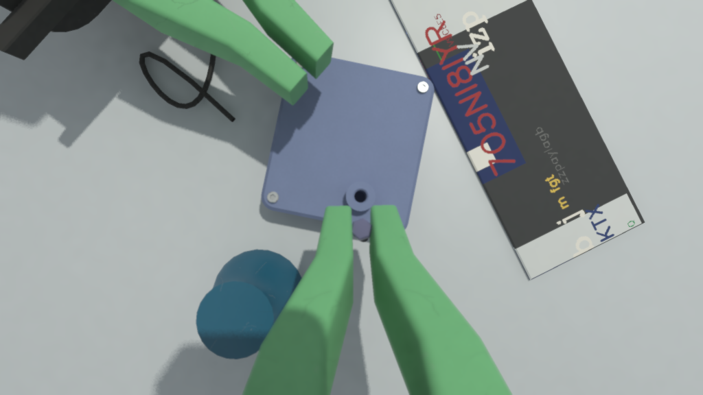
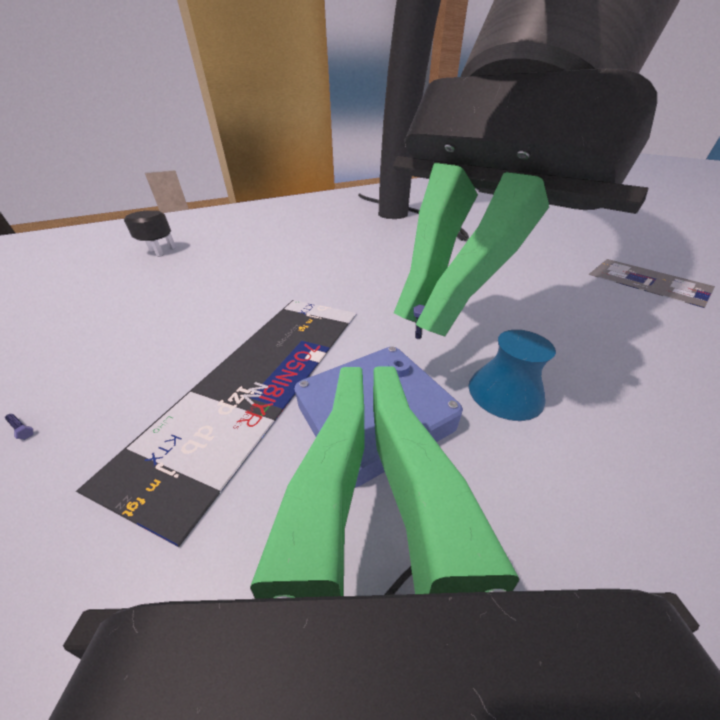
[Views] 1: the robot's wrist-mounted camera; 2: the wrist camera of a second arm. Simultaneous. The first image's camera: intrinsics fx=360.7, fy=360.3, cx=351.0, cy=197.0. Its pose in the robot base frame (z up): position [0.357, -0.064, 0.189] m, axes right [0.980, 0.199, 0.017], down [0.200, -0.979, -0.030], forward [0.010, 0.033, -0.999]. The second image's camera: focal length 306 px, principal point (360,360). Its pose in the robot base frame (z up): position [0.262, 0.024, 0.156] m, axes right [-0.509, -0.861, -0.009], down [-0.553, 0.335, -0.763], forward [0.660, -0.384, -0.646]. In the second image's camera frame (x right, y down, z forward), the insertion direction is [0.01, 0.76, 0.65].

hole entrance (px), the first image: (360,196)
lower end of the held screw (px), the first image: (363,237)
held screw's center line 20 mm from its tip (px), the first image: (361,229)
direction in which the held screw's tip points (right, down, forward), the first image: [0.06, 0.23, 0.97]
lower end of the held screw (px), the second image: (418,337)
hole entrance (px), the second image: (399,363)
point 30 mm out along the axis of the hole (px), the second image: (403,316)
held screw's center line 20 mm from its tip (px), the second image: (420,310)
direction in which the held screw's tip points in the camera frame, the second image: [0.10, 0.62, 0.78]
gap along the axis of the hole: 10 mm
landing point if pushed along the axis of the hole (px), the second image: (416,350)
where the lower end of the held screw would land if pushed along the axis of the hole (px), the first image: (362,235)
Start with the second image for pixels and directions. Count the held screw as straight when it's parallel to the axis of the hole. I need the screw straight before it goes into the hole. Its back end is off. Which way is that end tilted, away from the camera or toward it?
Toward the camera.
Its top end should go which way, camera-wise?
Away from the camera.
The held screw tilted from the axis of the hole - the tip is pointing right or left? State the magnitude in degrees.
right, 3.2 deg
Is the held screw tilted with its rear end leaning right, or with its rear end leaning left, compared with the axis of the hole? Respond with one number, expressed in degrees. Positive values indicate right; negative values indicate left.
-3.2
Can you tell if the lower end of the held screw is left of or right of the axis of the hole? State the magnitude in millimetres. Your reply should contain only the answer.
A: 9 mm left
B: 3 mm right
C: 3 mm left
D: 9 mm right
D
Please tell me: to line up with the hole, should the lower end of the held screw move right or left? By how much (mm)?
left, 9 mm
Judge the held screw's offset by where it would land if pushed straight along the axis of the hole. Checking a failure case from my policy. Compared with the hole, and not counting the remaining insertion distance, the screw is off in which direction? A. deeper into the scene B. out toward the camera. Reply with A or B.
A
